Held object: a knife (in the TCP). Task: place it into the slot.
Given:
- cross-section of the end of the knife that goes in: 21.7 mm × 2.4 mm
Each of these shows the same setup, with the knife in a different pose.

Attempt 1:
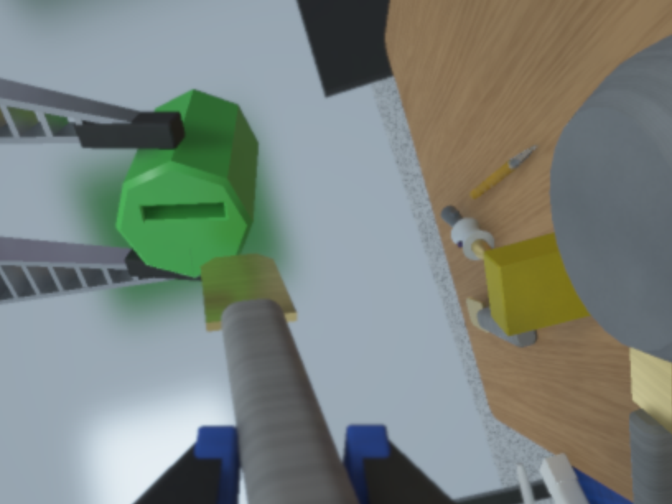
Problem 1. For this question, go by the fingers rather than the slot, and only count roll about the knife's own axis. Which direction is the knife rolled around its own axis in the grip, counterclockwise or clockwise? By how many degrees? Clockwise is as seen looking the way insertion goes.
2° counterclockwise
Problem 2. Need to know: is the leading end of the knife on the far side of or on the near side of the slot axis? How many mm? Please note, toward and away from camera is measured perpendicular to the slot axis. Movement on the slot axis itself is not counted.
10.4 mm to the far side
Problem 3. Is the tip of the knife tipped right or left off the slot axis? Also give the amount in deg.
6° left
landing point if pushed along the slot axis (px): (235, 251)
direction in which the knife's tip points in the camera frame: [-0.16, -0.44, 0.88]

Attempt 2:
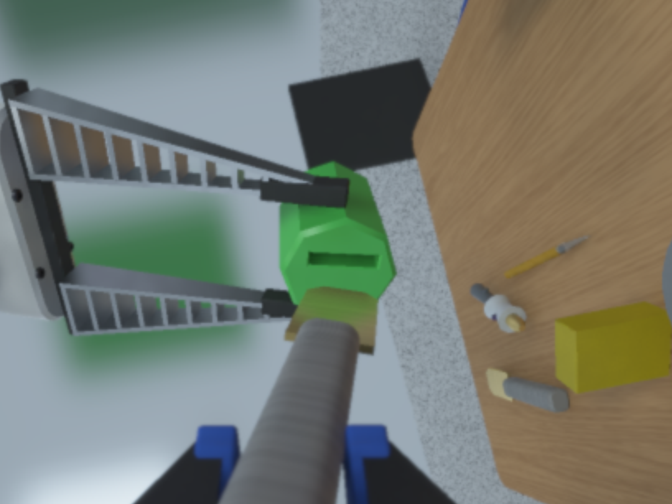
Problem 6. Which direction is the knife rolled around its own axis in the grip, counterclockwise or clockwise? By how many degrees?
7° clockwise
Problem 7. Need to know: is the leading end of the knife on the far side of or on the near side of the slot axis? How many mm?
1.5 mm to the near side
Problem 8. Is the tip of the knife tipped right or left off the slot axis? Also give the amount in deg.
7° right
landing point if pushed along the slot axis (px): (338, 258)
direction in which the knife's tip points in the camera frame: [0.20, -0.32, 0.93]
